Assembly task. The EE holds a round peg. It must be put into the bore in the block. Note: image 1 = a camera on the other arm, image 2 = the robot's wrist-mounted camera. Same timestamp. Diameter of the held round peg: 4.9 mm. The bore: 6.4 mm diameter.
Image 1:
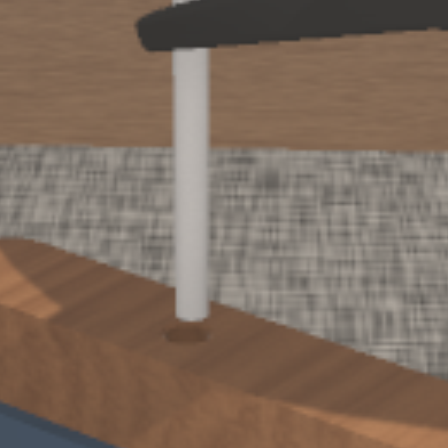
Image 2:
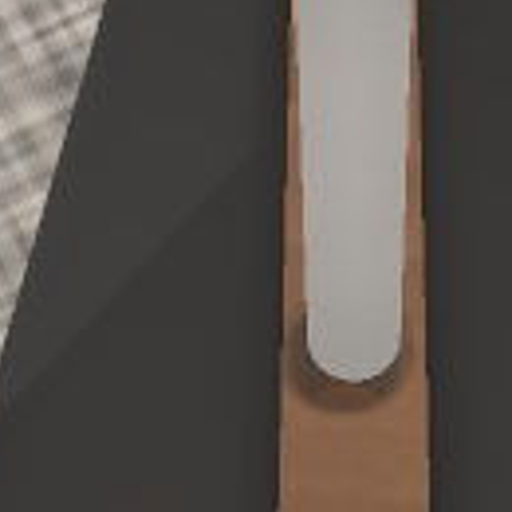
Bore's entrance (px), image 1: (186, 332)
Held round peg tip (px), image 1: (191, 315)
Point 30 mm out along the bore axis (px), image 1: (185, 146)
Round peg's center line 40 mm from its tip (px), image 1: (190, 62)
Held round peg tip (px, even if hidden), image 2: (354, 340)
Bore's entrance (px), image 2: (344, 349)
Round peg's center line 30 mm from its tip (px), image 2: (354, 76)
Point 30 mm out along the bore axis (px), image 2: (343, 92)
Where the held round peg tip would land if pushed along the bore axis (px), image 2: (354, 360)
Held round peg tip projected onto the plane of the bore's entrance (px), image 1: (192, 332)
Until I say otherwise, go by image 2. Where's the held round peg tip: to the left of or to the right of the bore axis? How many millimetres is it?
0 mm
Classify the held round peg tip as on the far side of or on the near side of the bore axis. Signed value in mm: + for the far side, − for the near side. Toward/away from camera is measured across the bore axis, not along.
-1
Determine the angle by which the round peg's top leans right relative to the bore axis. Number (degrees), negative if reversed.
0
